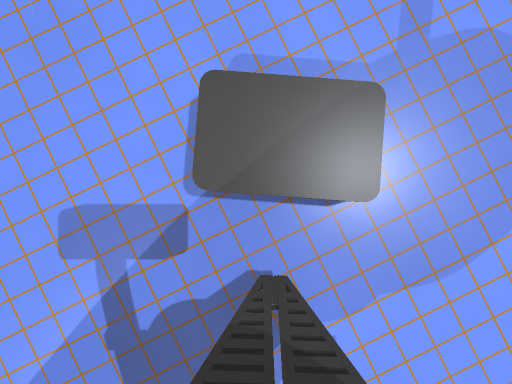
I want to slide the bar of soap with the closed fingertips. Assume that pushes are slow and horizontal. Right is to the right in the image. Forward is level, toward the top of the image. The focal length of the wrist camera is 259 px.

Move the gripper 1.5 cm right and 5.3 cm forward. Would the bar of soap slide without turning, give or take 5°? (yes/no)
no
